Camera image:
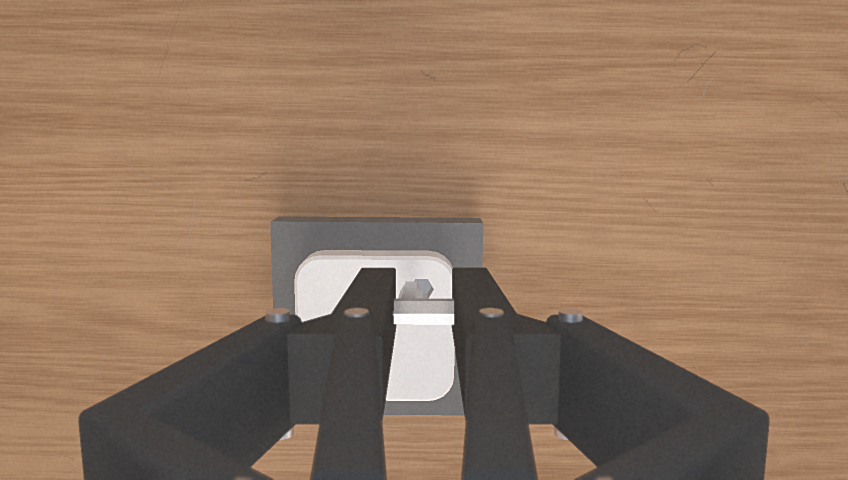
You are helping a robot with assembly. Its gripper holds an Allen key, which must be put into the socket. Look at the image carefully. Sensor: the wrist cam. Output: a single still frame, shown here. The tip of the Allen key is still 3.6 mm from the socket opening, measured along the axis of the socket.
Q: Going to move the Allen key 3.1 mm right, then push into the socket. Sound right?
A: No. Swing the Allen key's back end 5° down in the image, pivoting on its tip. Then make that move, and push it straight in.
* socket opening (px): (421, 289)
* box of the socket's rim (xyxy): [409, 278, 433, 299]
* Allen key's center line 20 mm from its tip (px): (409, 301)
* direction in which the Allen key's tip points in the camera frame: [0.01, -0.08, 1.00]
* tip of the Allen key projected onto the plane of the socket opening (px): (411, 287)
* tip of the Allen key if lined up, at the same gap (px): (421, 292)
